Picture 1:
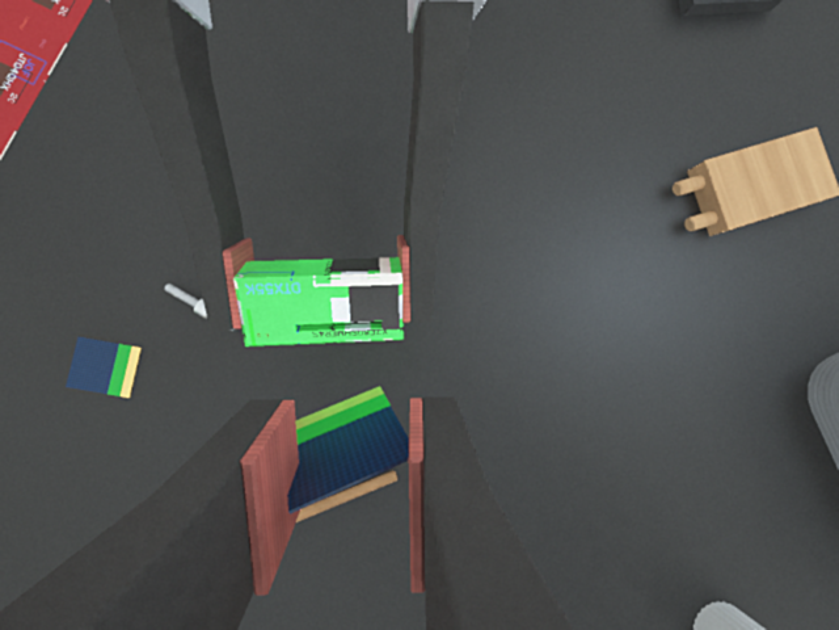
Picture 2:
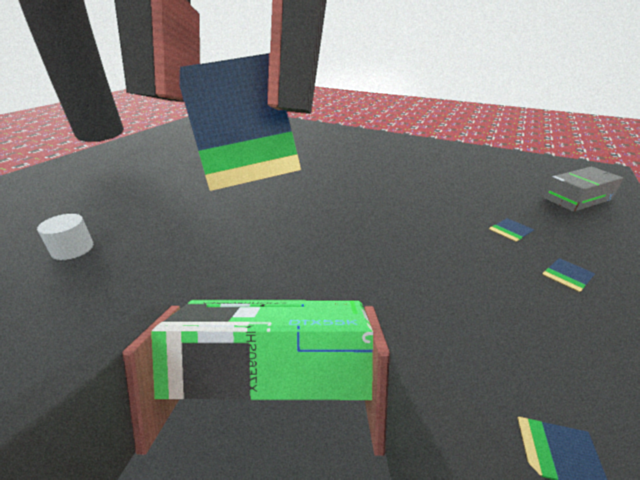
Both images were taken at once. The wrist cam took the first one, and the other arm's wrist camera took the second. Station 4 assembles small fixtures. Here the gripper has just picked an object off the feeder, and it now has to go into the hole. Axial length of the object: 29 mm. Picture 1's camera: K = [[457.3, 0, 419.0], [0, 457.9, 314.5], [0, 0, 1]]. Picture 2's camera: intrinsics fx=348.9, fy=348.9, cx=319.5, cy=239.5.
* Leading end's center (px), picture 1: [332, 407]
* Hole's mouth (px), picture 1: [338, 326]
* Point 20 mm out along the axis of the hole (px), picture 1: [333, 361]
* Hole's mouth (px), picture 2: [255, 305]
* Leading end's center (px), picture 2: [256, 179]
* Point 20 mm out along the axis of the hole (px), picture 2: [253, 227]
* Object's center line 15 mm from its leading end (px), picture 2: [241, 121]
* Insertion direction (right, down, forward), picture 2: [0.00, 1.00, 0.10]
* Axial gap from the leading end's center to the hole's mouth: 32.0 mm
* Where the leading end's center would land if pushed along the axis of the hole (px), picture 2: [258, 299]
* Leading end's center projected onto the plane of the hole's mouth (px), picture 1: [340, 344]
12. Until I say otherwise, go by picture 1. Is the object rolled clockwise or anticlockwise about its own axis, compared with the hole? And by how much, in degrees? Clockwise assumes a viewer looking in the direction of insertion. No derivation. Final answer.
15° anticlockwise
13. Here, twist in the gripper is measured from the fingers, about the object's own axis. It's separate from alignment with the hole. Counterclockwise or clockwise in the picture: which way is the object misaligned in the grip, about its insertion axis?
counterclockwise
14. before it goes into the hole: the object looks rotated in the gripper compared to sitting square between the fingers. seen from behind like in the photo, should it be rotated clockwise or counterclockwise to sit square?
clockwise
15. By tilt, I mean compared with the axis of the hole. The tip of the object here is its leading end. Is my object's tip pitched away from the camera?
Yes.
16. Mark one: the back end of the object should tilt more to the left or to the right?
left
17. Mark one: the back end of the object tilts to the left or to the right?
right
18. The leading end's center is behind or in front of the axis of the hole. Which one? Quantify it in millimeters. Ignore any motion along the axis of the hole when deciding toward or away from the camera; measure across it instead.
5.6 mm behind
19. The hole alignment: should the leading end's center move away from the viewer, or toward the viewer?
Toward
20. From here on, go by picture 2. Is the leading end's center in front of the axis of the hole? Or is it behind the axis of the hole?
Behind
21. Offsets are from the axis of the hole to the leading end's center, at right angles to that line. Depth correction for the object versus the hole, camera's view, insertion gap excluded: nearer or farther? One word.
nearer
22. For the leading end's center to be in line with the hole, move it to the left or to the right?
Left
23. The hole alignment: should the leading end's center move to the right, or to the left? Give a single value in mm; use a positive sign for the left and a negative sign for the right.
+0.9
